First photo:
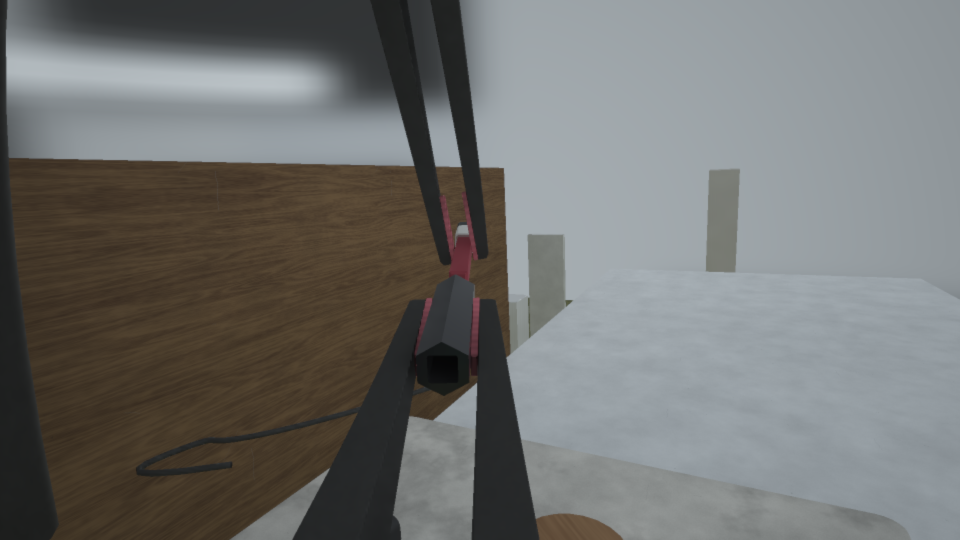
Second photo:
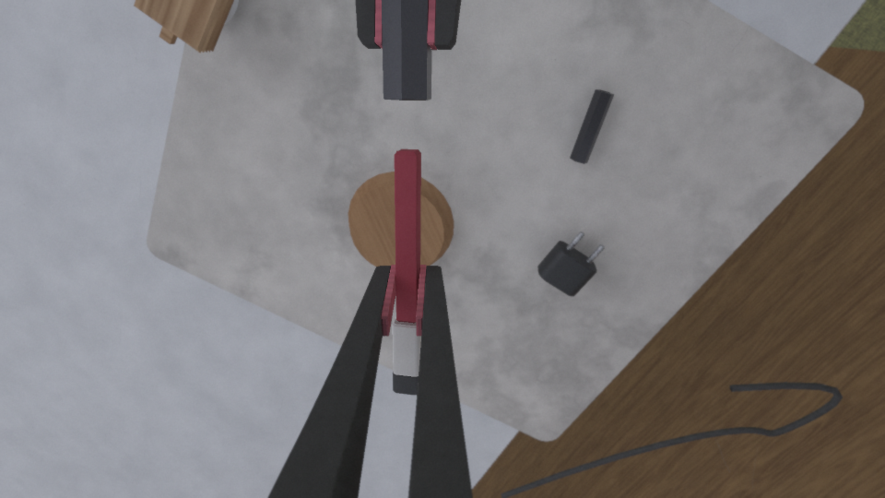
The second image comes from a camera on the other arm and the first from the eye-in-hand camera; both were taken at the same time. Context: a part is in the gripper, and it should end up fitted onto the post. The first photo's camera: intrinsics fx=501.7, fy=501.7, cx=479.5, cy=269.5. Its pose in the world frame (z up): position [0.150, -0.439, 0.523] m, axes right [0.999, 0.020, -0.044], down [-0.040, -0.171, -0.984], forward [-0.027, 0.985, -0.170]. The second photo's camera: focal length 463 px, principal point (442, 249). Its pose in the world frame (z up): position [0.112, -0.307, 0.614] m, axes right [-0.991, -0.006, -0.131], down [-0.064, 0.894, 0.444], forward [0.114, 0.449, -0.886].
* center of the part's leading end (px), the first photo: (456, 294)
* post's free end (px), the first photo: (458, 280)
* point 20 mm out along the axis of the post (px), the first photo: (454, 301)
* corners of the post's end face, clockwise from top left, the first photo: (450, 273), (466, 273), (466, 288), (450, 288)
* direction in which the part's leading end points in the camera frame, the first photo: [0.01, -0.29, 0.96]
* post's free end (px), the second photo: (407, 150)
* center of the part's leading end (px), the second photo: (407, 99)
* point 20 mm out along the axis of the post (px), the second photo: (407, 72)
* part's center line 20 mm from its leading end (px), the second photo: (407, 15)
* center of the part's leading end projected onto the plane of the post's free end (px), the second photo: (407, 150)
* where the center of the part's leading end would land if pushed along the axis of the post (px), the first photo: (458, 280)
